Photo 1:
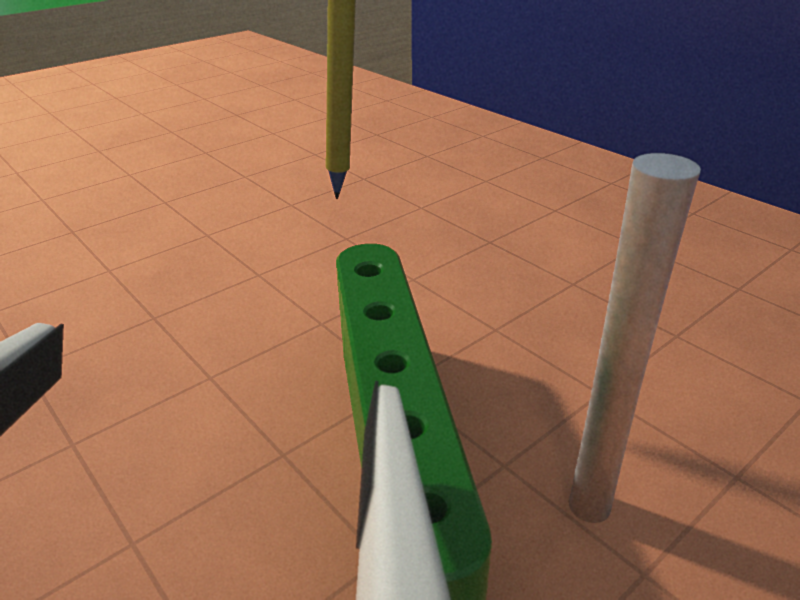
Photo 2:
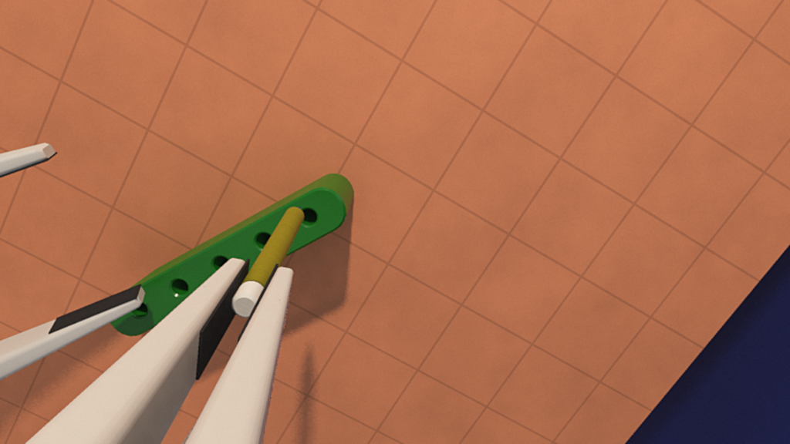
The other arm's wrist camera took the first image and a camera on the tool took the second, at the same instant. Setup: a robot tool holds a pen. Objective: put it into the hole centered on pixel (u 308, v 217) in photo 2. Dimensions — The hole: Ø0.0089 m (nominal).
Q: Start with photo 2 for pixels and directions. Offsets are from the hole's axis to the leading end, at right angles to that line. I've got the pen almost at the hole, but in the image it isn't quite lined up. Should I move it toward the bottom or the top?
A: bottom
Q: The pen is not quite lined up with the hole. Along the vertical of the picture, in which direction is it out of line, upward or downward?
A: Upward
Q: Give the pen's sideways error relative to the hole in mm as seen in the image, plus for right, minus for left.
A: +1 mm
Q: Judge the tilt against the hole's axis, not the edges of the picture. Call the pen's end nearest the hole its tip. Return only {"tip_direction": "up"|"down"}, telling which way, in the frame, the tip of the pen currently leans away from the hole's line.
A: {"tip_direction": "up"}
